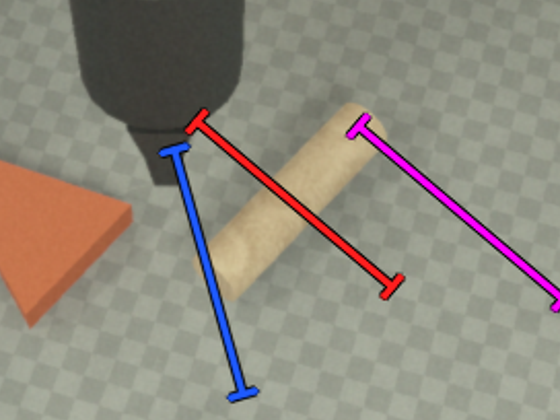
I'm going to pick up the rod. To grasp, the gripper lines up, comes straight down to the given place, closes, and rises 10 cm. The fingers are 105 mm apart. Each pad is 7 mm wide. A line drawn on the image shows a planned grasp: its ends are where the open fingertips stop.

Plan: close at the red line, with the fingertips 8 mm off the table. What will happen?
It's held firmly, and lifts cleanly.
